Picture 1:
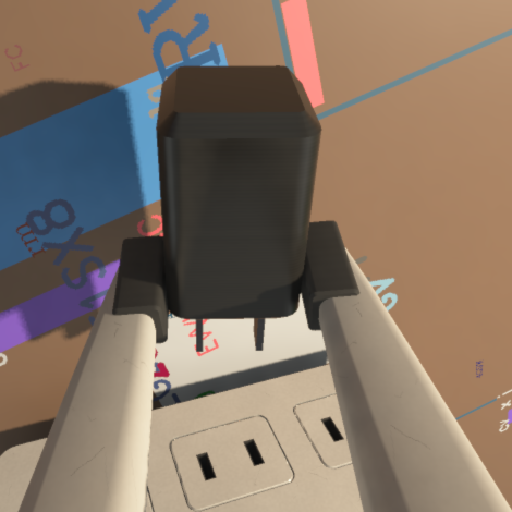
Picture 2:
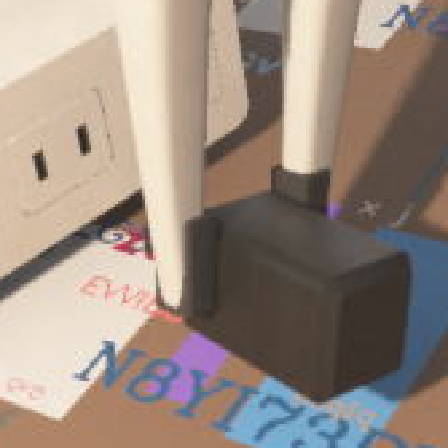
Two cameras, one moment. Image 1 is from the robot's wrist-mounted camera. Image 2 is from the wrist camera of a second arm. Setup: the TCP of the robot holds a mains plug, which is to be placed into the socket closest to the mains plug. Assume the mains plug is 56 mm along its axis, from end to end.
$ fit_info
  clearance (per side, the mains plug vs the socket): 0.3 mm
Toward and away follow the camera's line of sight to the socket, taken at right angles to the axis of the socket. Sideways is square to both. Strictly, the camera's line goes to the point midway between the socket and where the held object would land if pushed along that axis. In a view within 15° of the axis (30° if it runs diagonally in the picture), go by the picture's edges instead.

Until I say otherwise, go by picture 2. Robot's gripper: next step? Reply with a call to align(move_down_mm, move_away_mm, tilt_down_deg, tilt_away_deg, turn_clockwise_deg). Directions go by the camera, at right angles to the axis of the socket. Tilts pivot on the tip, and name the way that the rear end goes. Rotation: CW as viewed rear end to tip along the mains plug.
align(-2.5, -2.1, 2, 2, -17)
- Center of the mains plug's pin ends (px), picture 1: x=228, y=341
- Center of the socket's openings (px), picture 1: x=230, y=459
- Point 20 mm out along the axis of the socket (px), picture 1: x=230, y=405
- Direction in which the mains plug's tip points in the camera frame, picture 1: [0.00, 0.79, 0.61]
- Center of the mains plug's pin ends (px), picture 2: x=169, y=226
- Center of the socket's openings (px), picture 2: x=62, y=153
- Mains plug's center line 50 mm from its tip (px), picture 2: x=346, y=320
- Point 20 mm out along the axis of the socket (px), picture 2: x=118, y=184
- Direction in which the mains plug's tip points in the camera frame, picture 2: [-0.58, -0.30, 0.76]
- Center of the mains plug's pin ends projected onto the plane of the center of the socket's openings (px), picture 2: x=62, y=165
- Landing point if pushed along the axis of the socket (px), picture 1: x=228, y=448

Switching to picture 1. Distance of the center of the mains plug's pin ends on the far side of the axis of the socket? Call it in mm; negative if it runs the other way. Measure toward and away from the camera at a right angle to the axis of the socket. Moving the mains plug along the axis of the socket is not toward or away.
3.2
